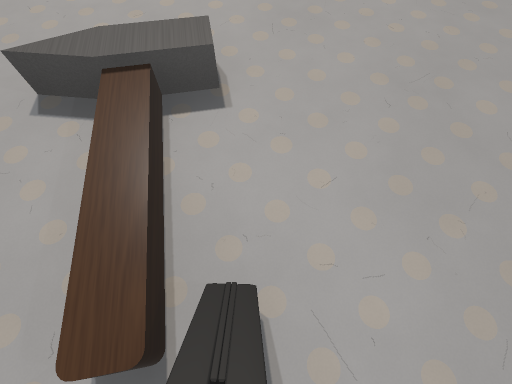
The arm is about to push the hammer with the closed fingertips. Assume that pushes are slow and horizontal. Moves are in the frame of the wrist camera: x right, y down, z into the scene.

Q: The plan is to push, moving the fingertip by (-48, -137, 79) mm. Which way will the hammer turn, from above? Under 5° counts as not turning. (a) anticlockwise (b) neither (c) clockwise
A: a

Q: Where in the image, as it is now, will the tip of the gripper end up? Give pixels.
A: (171, 48)

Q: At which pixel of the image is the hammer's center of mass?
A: (138, 68)

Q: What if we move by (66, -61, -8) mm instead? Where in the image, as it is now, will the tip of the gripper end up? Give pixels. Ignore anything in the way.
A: (411, 132)

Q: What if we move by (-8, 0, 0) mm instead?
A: (211, 293)
